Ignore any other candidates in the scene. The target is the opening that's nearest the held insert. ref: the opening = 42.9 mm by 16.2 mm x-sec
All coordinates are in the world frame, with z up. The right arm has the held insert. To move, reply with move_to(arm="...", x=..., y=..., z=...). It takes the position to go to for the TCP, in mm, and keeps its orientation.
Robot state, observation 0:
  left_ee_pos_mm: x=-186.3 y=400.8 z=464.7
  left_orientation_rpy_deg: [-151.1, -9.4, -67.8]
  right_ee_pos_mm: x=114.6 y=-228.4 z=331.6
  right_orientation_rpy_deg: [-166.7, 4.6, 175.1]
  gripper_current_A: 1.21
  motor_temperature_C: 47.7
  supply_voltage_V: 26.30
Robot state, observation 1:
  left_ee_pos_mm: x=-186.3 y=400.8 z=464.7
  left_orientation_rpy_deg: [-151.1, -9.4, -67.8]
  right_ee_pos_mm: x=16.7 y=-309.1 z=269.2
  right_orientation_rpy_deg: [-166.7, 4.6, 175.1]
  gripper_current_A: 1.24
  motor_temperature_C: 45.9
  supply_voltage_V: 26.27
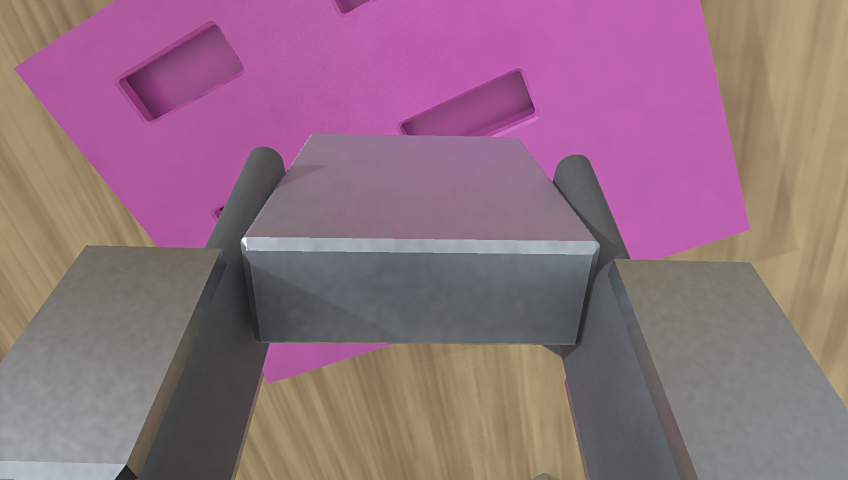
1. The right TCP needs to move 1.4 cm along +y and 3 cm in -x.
move_to(arm="right", x=-13.3, y=-295.1, z=269.2)
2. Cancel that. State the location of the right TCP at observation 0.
x=114.6 y=-228.4 z=331.6
